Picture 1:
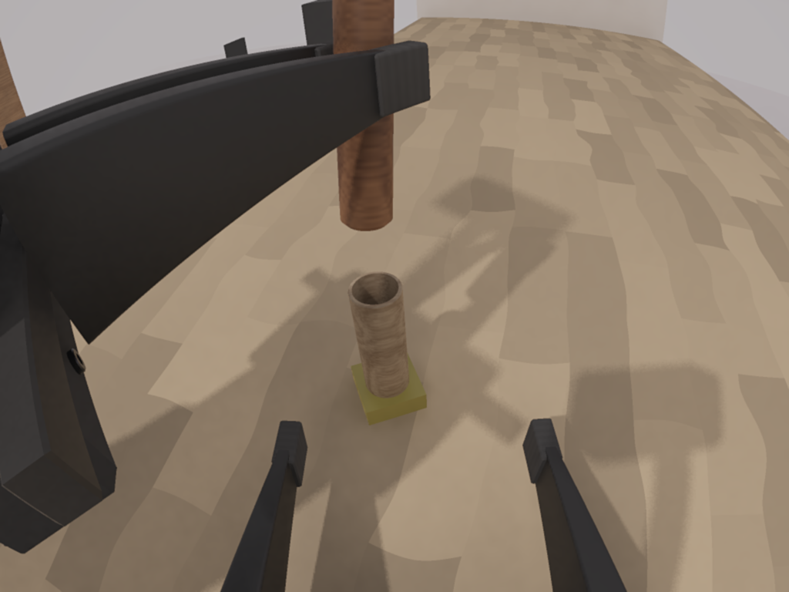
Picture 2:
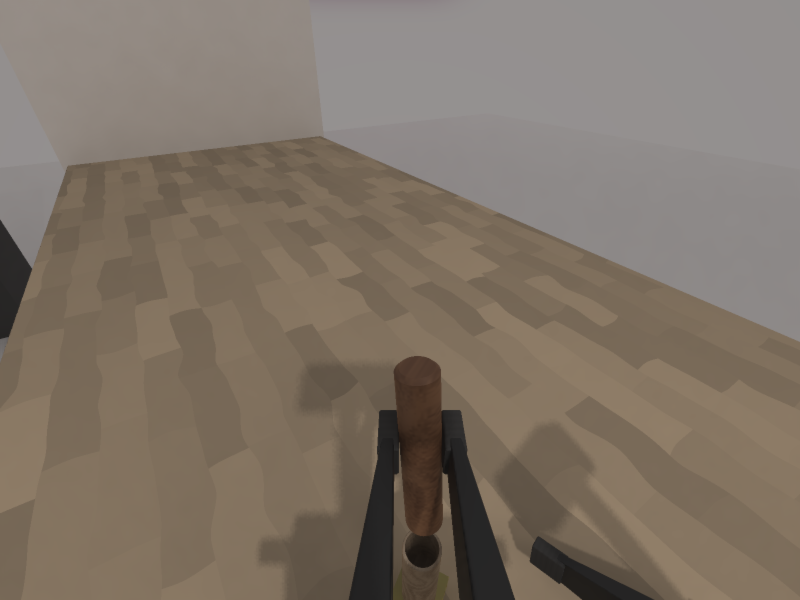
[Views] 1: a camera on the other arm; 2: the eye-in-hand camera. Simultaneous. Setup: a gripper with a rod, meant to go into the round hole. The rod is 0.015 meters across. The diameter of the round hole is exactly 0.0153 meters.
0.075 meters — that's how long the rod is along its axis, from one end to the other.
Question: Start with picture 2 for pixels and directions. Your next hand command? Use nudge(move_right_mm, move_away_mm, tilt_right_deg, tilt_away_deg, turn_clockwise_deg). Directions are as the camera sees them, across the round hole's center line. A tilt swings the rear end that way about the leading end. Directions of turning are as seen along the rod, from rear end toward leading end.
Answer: nudge(0.0, 0.0, 4, -8, 0)
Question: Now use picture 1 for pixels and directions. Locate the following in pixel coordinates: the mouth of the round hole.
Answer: (375, 288)
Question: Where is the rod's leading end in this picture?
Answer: (366, 222)
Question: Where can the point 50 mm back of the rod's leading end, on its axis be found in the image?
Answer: (363, 43)
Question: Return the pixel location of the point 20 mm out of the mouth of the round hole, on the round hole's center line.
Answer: (368, 237)
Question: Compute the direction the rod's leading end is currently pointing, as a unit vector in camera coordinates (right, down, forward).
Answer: [-0.01, 0.83, 0.56]
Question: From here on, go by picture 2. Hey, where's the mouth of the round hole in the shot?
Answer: (422, 547)
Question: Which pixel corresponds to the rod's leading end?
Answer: (424, 519)
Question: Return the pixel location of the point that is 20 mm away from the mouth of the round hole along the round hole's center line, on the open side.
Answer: (423, 526)
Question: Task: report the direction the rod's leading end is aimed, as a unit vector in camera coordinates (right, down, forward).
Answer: [0.06, 0.90, 0.43]
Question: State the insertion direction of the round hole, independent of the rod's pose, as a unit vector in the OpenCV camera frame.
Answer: [0.00, 0.82, 0.57]
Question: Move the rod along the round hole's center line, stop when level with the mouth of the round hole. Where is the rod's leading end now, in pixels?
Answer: (422, 547)
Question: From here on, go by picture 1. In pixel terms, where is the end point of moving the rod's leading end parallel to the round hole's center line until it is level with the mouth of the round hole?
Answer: (375, 288)
